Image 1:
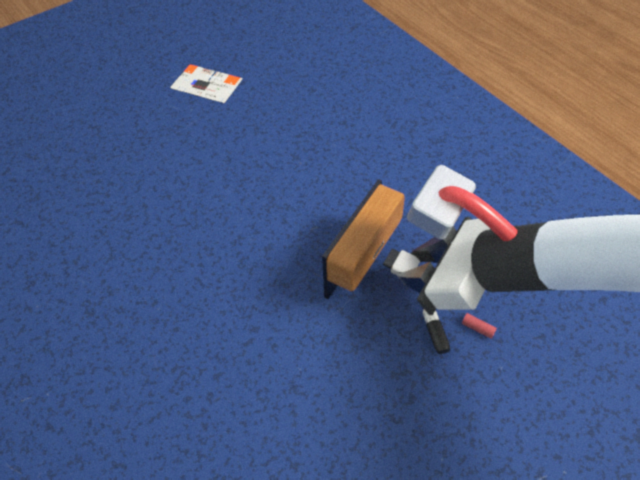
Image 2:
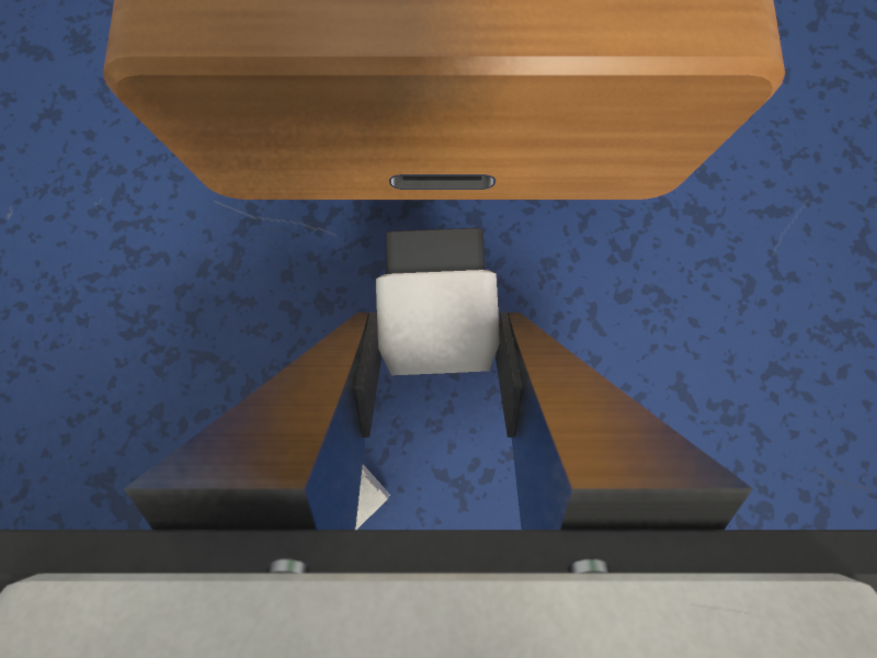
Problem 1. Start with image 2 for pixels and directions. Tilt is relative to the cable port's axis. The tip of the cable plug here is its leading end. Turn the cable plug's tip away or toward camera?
away
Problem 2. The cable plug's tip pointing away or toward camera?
toward
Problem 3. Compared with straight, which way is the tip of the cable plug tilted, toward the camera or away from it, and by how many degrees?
Toward the camera, 6°
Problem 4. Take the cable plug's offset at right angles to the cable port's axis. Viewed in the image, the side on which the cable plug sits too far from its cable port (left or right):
Left
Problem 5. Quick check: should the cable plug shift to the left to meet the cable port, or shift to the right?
It should shift to the right.
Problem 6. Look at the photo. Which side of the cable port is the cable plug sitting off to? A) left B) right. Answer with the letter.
A
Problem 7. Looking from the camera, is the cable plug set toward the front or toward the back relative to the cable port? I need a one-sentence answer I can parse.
It is set toward the back.
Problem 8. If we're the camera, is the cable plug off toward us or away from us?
away from us
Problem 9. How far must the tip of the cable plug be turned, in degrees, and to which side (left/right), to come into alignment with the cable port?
3 degrees, right
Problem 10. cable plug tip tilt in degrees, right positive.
-3
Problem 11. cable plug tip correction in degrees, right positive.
3
